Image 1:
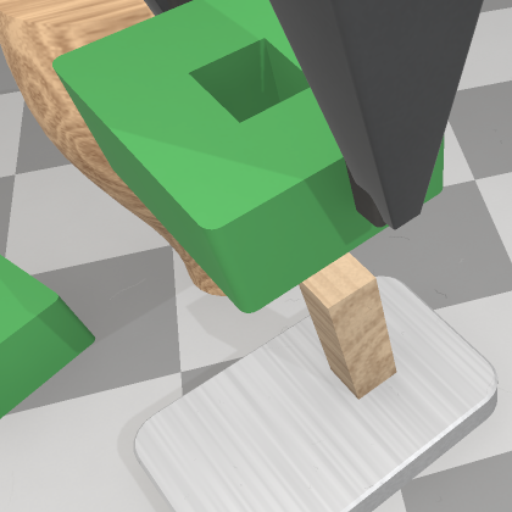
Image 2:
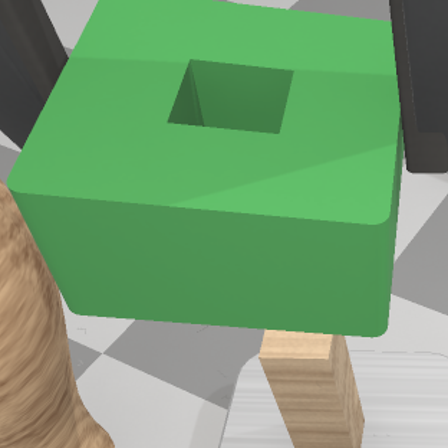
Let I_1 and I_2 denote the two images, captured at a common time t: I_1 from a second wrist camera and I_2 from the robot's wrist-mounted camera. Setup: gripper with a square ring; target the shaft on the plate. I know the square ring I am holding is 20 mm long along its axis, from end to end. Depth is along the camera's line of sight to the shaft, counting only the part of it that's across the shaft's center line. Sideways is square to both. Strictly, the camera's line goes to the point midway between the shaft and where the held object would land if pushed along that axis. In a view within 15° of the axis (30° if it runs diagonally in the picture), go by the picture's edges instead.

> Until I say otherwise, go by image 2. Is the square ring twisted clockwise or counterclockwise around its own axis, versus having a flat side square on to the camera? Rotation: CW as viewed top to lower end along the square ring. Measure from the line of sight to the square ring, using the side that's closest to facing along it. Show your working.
Across its lower end, its midline runs from [107, 206] to [396, 232]
Square to the camera, that would run from [102, 234] to [393, 206]
So it's rolled about 16° clockwise
So: clockwise
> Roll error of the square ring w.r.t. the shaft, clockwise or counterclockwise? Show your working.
Across its lower end, its midline runs from [107, 206] to [396, 232]
Matched to the shaft, that would run from [108, 203] to [396, 235]
So it's rolled about 2° counterclockwise
So: counterclockwise
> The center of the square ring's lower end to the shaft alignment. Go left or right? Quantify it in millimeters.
1.3 mm right
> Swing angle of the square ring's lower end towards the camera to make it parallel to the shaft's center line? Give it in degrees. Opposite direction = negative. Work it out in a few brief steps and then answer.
If it were straight, the square ring would be seen about 50° from end-on
It's seen about 48° from end-on
Its top leans 50 - 48 = 2° towards the camera, so its lower end points away from the camera
So: 2
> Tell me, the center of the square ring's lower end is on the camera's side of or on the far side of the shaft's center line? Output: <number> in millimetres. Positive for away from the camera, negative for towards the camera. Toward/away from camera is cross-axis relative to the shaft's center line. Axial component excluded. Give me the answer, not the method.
-4.7
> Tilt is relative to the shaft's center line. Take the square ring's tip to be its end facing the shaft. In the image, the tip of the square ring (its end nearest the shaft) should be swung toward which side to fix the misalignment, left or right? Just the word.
right
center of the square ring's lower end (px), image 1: [280, 176]
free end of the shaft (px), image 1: [335, 276]
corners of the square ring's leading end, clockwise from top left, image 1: [107, 163], [306, 65], [447, 189], [247, 319]
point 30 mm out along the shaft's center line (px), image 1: [302, 167]
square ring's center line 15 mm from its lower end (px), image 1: [260, 107]
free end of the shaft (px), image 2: [298, 331]
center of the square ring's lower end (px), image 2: [254, 219]
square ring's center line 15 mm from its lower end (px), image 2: [239, 131]
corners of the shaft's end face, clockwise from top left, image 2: [271, 304], [337, 306], [328, 359], [258, 357]
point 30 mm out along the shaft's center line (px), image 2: [258, 202]
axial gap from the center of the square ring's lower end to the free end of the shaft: 31.0 mm
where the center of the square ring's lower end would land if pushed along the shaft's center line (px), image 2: [297, 351]
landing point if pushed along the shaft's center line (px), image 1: [318, 289]
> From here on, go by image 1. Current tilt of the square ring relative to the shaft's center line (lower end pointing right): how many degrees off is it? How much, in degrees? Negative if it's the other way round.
-3
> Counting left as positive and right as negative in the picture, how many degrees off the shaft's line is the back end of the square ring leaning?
-3°
